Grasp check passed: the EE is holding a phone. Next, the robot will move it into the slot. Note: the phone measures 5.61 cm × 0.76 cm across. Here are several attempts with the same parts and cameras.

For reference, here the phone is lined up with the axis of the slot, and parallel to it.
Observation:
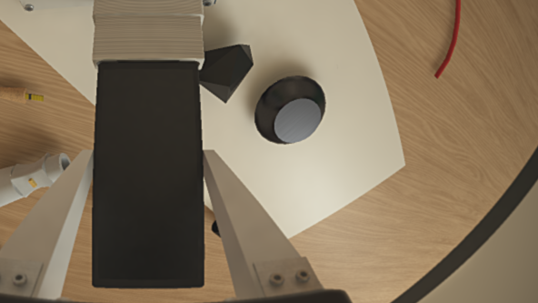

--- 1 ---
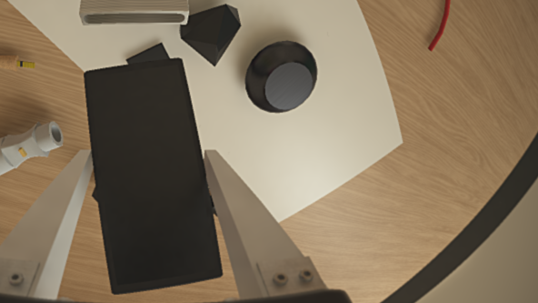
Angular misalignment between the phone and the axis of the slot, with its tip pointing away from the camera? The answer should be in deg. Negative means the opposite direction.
1

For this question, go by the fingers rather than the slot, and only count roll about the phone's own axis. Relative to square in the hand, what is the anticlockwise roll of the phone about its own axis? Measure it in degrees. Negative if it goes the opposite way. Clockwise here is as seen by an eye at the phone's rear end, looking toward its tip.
0

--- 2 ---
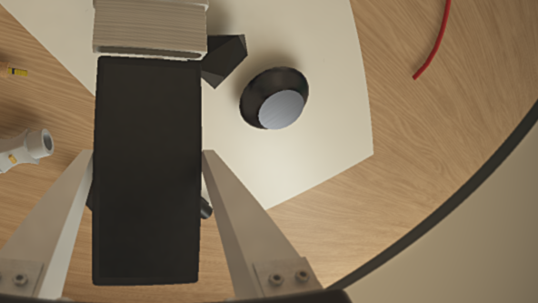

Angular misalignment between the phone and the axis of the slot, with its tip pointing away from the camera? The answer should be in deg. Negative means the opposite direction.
0

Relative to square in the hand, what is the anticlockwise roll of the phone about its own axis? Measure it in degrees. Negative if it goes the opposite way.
-8

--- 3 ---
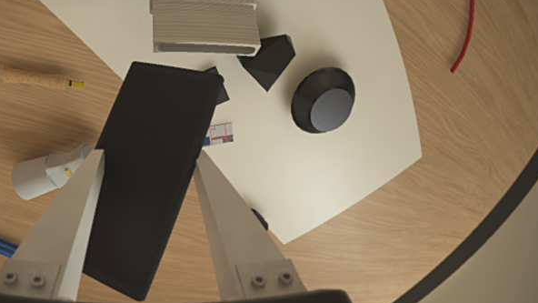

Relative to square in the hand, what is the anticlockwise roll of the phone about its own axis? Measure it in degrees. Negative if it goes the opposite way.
22

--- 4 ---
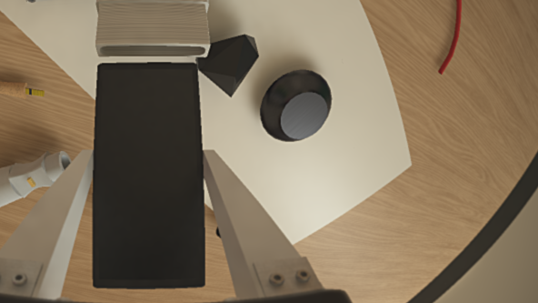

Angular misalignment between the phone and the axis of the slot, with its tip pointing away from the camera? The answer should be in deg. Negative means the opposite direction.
-2

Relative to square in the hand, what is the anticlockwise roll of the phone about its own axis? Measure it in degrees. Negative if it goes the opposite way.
0

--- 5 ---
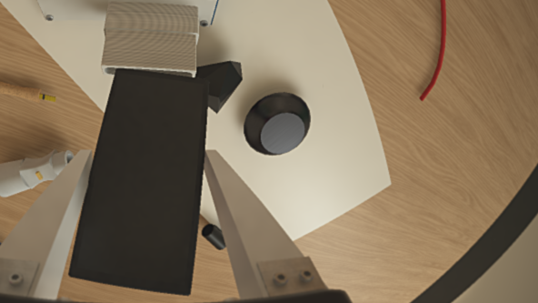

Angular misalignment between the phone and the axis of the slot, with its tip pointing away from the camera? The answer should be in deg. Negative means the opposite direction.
11

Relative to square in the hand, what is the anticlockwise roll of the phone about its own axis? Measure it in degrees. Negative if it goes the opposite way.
-1

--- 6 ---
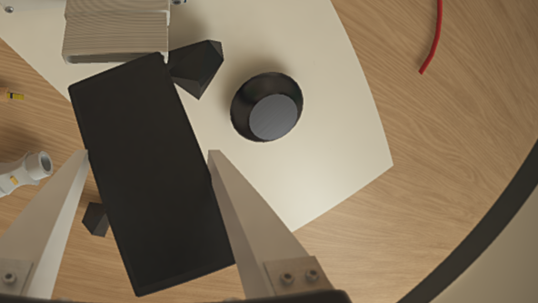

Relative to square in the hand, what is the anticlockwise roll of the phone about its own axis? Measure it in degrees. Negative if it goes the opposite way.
7

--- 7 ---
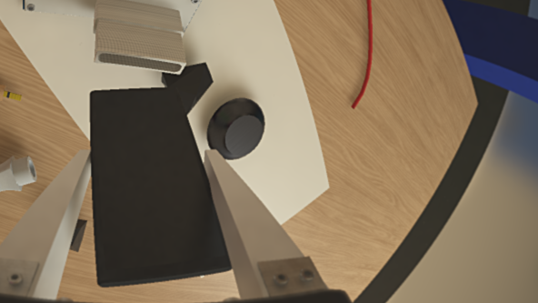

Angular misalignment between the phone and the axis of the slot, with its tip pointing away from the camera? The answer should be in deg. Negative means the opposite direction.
18

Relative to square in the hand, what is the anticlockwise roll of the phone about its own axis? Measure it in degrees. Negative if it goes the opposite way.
-3
